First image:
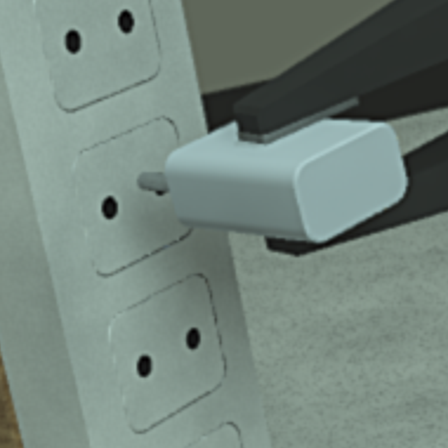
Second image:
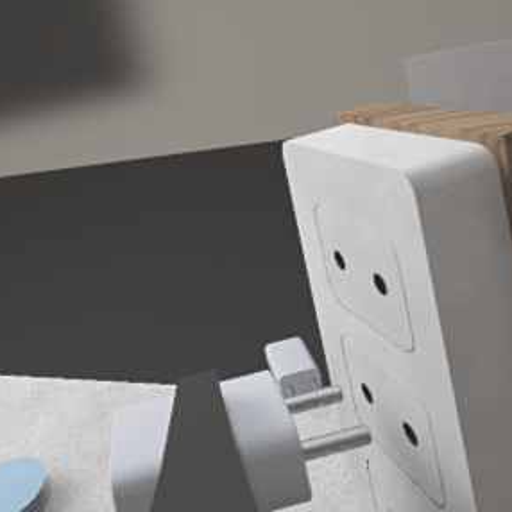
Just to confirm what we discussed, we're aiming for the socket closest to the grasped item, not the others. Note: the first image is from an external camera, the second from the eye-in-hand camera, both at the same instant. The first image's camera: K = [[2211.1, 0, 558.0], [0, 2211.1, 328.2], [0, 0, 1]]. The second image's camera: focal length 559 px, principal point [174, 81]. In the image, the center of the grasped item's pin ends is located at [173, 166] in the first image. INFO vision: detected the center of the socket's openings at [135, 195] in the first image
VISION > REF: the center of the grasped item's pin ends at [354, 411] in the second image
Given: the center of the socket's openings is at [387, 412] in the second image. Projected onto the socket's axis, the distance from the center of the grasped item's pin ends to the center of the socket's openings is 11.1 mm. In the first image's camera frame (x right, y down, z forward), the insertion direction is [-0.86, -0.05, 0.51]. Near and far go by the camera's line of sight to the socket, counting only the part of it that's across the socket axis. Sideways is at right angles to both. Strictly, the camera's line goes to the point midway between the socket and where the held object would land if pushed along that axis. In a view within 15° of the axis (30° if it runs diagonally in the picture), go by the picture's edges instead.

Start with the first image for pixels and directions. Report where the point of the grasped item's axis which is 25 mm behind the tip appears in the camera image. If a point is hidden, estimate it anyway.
[240, 172]
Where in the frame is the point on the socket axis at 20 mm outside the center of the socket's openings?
[198, 197]
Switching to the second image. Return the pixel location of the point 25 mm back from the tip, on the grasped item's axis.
[263, 435]
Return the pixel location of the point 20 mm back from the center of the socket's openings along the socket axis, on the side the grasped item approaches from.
[323, 440]
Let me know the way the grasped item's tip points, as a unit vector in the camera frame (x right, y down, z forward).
[0.98, -0.21, 0.06]
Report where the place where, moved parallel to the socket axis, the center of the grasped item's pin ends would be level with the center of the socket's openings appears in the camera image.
[390, 396]
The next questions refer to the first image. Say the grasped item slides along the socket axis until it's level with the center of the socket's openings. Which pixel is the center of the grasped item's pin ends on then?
[138, 165]
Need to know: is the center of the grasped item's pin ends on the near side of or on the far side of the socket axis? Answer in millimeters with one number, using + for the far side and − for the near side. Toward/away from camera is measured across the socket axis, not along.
0.9
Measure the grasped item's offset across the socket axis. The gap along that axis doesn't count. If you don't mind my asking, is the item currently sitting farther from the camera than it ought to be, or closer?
farther
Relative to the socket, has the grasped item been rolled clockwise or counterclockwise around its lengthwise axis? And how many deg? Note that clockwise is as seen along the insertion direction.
4° counterclockwise
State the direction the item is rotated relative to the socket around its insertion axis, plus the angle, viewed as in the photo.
counterclockwise, 4°
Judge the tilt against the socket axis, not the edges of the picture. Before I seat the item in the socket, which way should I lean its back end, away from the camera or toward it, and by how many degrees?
Away from the camera, by 10 degrees.
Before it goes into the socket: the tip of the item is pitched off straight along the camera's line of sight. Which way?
Away from the lens
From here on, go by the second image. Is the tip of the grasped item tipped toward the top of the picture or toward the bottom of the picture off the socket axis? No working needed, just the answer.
down
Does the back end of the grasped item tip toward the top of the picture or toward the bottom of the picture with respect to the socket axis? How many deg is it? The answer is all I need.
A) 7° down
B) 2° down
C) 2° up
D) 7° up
D
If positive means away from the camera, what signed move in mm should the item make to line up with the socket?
+6.7 mm
